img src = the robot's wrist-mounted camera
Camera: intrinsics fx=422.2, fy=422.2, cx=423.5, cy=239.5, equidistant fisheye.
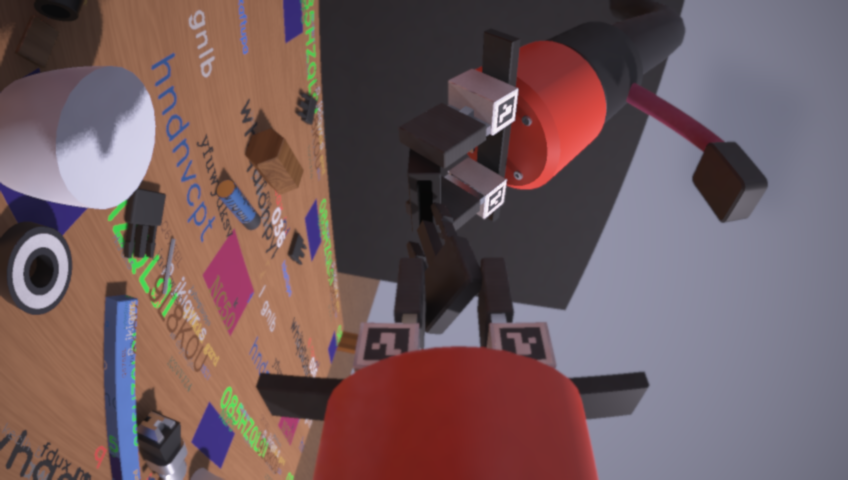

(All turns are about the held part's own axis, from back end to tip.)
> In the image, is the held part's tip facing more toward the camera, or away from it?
Away
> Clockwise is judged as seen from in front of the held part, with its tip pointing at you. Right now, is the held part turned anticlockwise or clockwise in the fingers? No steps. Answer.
Anticlockwise
